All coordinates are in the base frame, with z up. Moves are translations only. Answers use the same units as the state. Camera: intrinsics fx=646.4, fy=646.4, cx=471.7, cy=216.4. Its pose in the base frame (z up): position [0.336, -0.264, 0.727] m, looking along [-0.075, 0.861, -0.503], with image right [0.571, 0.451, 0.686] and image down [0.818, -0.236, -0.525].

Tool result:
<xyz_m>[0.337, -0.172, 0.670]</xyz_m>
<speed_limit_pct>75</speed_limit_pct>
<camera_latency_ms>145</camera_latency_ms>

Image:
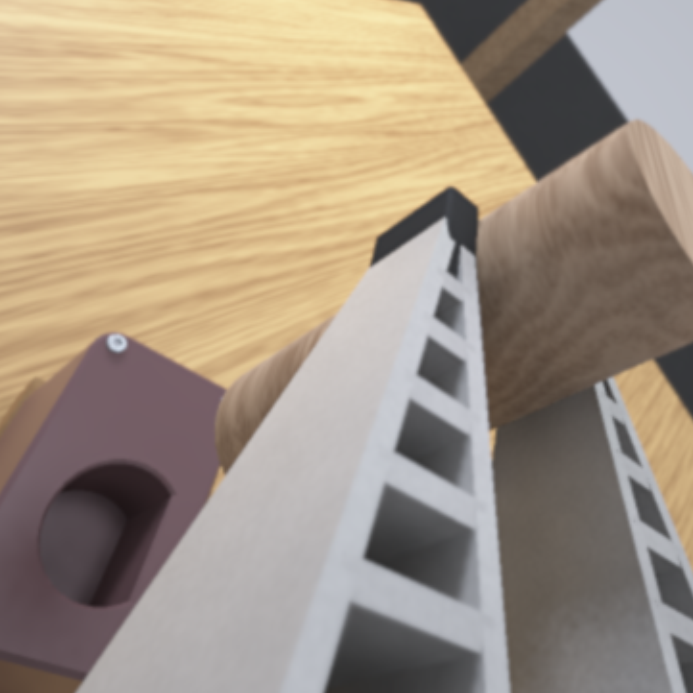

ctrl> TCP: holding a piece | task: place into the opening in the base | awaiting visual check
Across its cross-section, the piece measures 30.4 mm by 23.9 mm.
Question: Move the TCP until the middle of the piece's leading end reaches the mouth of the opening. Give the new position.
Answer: [0.333, -0.174, 0.596]
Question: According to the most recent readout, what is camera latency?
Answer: 145 ms
